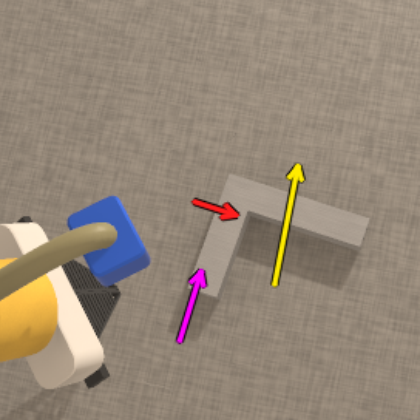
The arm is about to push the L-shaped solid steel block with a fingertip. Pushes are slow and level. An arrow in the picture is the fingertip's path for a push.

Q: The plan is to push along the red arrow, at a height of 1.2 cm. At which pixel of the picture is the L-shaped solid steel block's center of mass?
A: [266, 227]

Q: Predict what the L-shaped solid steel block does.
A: It slides along with almost no turn.
